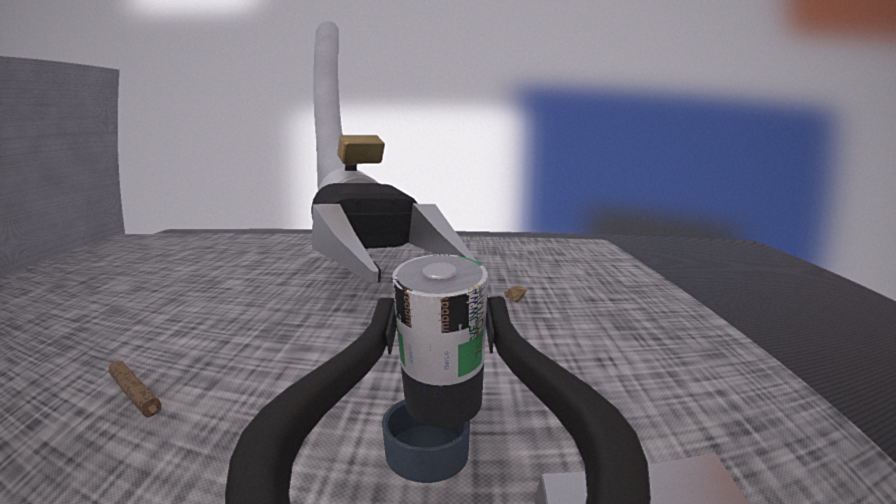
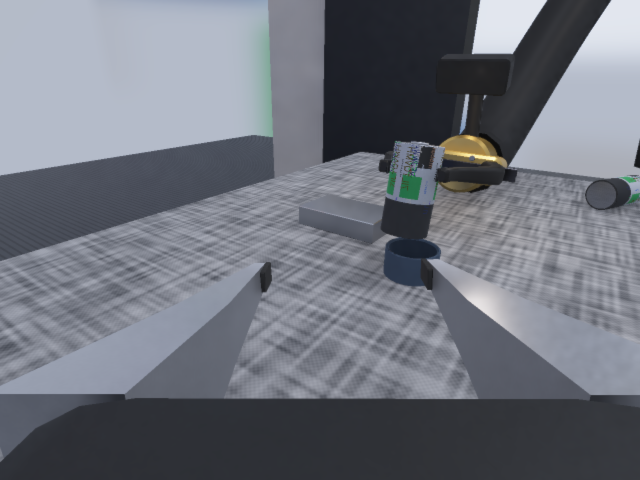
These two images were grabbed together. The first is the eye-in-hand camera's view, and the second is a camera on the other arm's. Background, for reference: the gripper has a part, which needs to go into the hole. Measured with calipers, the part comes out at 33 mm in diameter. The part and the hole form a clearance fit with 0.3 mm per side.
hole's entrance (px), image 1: [426, 420]
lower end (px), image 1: [443, 400]
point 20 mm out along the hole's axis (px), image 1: [425, 383]
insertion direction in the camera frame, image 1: [-0.01, 0.97, 0.25]
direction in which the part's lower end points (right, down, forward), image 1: [0.01, 0.92, 0.39]
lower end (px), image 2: [403, 232]
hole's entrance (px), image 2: [412, 247]
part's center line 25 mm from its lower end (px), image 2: [409, 197]
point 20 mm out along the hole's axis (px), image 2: [416, 221]
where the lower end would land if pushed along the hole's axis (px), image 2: [402, 245]
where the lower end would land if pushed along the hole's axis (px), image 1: [443, 418]
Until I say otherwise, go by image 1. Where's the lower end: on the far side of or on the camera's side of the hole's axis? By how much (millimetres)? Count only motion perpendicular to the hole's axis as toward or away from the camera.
1.2 mm to the far side
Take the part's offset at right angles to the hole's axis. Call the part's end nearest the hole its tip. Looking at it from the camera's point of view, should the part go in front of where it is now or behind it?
front
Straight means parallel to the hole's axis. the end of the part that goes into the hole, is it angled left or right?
right
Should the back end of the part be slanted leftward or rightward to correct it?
It should be slanted rightward.
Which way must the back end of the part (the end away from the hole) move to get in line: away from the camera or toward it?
Away from the camera
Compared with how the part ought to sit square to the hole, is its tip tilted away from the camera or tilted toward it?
Away from the camera
